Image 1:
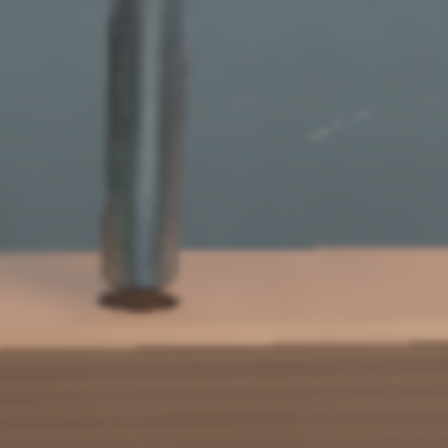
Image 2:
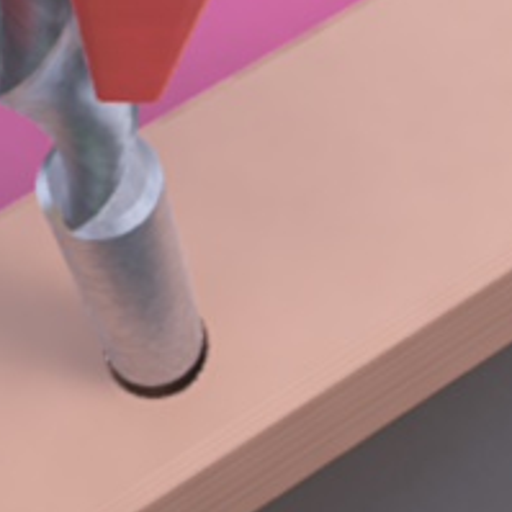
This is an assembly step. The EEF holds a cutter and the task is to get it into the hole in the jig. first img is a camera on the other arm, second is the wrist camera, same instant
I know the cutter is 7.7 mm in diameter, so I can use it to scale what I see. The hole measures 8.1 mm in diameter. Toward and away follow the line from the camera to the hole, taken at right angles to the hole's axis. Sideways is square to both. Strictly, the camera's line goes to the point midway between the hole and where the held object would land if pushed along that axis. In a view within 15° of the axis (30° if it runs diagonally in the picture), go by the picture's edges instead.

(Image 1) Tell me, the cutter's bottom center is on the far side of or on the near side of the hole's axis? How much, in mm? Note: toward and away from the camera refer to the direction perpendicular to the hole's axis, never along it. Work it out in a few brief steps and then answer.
Image 1: bottom at (139, 281), hole at (137, 300)
Image 2: bottom at (154, 340), hole at (157, 348)
Let g be the gap along the axis, d the offset away from image 1's camera, and s the offset to the right in image 1
s ≈ 0.1 mm
In image 1 it looks 1.8 mm out along the axis: 0.96 g + 0.29 d = 1.8
In image 2 it looks 0.6 mm out along the axis: 0.36 g + 0.93 d + 0.03 s = 0.6
Solving: g = 1.9 mm, d = -0.1 mm
Answer: near side, 0.1 mm
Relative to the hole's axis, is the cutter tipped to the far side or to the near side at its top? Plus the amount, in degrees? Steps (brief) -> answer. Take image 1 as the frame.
If it were straight, the cutter would be seen about 74° from end-on
It's seen about 71° from end-on
Its top leans 74 - 71 = 3° to the near side, so its bottom points to the far side
Answer: near side, 3°
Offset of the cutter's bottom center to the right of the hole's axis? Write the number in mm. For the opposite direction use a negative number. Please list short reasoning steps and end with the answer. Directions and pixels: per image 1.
Bottom at (139, 281), hole at (137, 300)
Gap along the axis ≈ 1.9 mm
Pushed straight in, it lands at (138, 300)
Its miss has a component of 0.8 px right
Scale that way ≈ 10.22 px/mm
Offset = 0.8 / 10.22 = 0.1 mm
Answer: 0.1
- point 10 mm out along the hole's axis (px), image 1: (139, 201)
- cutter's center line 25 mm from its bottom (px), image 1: (148, 34)
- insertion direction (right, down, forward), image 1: [-0.02, 0.97, 0.24]
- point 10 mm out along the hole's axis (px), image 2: (138, 304)
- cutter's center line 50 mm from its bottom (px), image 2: (52, 46)
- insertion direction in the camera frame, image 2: [0.04, 0.48, 0.88]
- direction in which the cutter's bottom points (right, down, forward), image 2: [0.00, 0.45, 0.89]
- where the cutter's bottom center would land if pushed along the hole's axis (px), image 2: (158, 348)
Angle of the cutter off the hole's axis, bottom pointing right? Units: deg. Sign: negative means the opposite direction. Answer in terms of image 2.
-1
